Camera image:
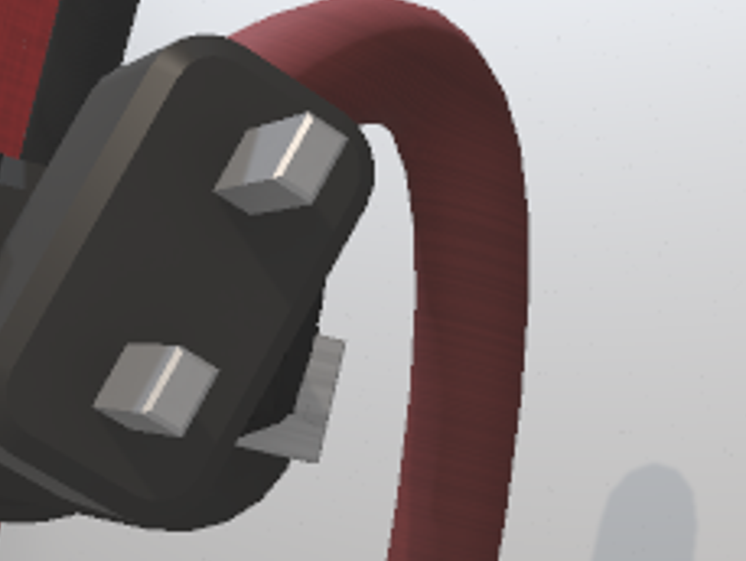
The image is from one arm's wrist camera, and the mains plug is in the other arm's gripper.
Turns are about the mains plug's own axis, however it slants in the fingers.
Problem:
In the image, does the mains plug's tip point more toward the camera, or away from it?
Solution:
Toward
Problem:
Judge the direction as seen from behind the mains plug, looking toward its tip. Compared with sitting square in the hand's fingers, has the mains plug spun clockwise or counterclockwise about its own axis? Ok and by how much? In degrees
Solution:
17° counterclockwise
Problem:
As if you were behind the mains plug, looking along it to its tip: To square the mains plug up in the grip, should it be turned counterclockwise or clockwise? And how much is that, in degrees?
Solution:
17° clockwise
